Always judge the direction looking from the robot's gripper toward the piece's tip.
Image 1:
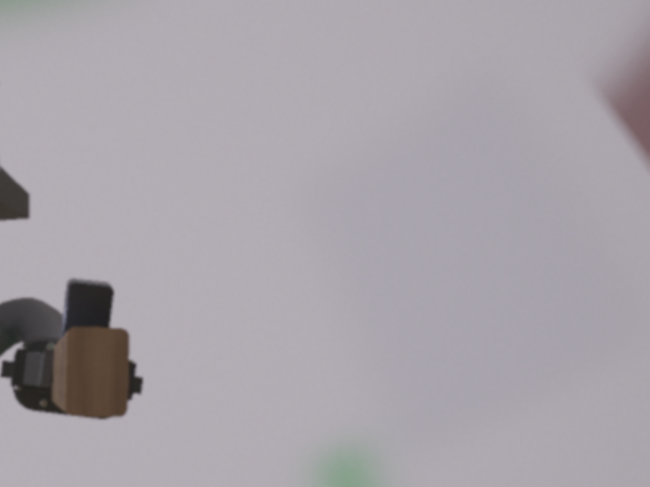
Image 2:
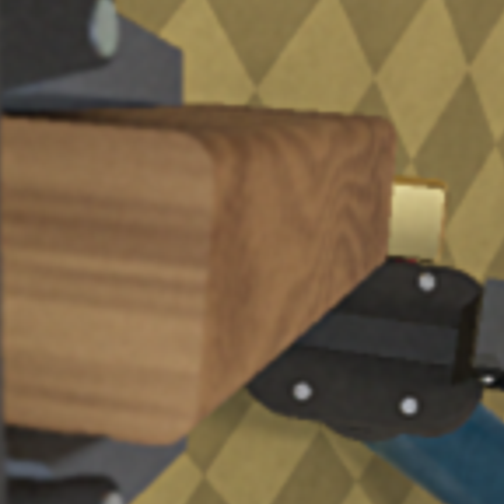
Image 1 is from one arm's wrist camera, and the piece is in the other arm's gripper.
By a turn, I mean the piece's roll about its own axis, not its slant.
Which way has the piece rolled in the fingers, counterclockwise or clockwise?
Clockwise

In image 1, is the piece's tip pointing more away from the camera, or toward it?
Toward
